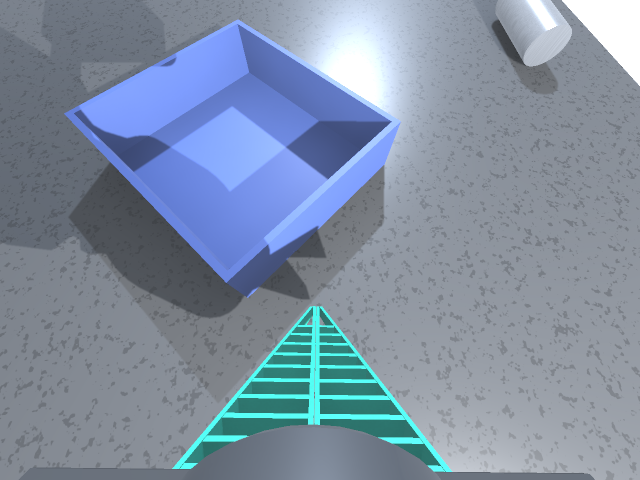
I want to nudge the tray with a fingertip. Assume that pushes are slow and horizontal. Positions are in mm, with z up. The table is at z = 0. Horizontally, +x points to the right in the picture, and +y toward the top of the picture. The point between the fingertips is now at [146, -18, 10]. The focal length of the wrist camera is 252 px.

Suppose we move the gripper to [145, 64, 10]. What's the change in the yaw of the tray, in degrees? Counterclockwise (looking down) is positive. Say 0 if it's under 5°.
12

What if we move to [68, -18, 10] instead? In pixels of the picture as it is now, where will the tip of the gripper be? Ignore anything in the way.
[173, 310]

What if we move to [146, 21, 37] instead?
[316, 226]

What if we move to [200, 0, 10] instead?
[407, 279]
